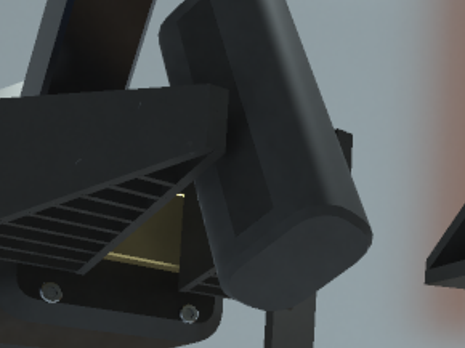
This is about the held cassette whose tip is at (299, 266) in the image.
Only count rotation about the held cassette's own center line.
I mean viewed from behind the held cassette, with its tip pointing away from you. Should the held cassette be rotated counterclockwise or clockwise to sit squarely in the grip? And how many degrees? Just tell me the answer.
clockwise, 18.9°
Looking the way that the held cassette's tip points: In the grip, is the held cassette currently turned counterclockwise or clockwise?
counterclockwise
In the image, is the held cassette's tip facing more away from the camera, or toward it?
toward
